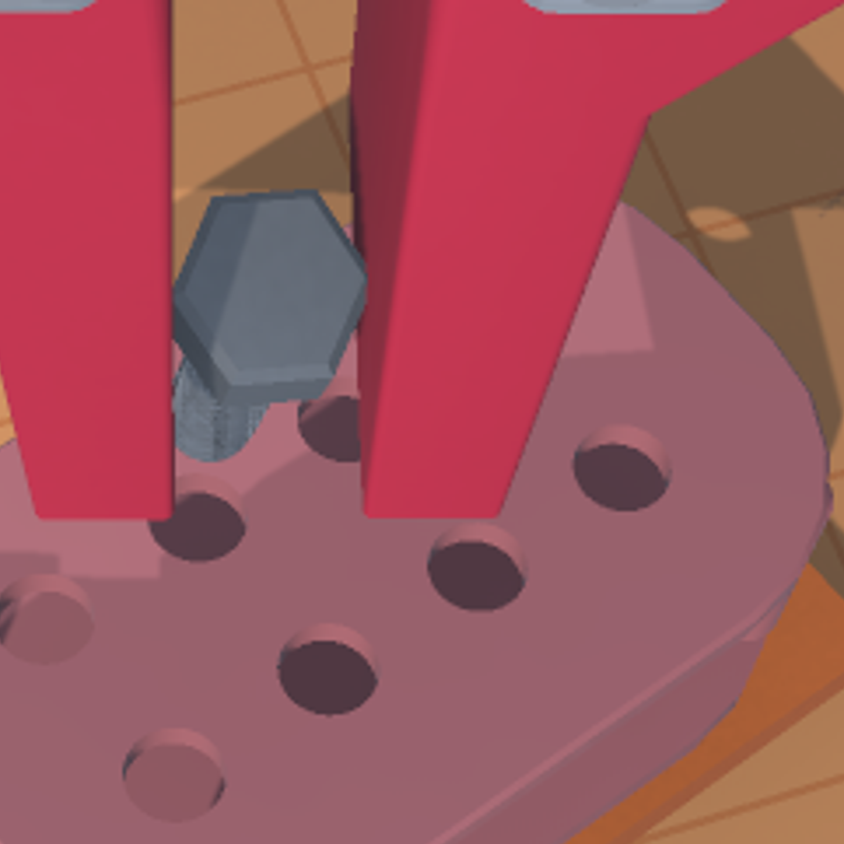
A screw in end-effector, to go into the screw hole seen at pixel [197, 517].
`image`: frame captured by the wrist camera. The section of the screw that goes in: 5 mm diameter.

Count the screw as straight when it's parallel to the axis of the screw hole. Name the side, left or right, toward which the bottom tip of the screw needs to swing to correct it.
right
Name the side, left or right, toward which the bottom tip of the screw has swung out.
left
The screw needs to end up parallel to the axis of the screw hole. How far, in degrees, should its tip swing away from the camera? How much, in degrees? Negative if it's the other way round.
-23
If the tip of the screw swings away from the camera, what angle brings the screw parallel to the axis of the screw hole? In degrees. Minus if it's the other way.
-23
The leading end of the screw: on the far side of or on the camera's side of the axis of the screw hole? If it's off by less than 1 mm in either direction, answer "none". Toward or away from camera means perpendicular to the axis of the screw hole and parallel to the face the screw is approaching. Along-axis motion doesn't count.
camera's side
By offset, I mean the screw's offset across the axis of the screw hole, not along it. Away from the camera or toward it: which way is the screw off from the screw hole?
toward
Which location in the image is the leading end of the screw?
x=209, y=416
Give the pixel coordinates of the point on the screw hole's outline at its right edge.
x=247, y=520
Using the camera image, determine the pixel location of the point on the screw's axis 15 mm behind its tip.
x=243, y=347
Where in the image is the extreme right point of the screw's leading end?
x=253, y=420
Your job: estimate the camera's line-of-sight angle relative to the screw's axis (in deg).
13
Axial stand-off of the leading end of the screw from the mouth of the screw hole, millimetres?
16 mm
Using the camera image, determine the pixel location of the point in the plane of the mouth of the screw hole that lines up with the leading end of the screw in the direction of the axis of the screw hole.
x=200, y=581
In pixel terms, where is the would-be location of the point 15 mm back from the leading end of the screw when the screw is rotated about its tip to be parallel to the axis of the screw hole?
x=218, y=222
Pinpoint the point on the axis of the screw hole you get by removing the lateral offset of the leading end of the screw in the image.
x=205, y=346
